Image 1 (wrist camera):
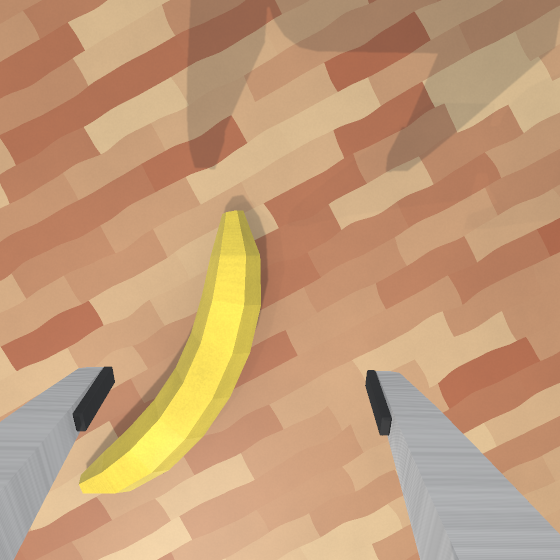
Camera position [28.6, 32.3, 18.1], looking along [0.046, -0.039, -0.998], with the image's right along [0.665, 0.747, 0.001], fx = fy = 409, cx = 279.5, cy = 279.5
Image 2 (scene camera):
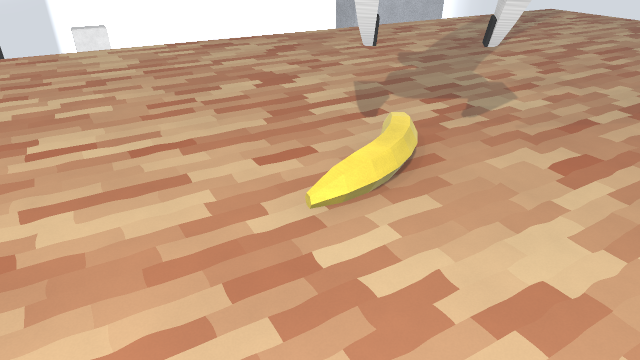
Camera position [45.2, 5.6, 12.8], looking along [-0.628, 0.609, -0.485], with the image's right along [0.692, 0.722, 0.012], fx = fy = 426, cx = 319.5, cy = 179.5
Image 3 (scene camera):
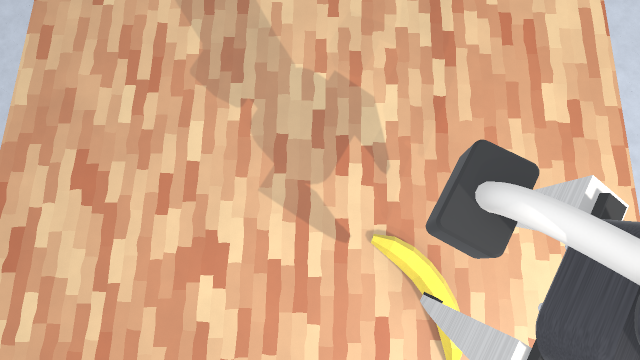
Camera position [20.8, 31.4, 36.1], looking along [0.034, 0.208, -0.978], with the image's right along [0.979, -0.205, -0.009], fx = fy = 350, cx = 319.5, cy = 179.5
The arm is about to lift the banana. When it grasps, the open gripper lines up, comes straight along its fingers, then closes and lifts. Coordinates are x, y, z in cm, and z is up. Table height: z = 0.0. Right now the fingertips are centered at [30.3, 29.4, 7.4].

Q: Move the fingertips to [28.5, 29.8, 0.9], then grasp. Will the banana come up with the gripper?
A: Yes.

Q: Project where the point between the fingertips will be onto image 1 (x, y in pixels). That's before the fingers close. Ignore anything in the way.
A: [231, 292]

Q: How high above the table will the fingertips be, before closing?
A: 0.9 cm
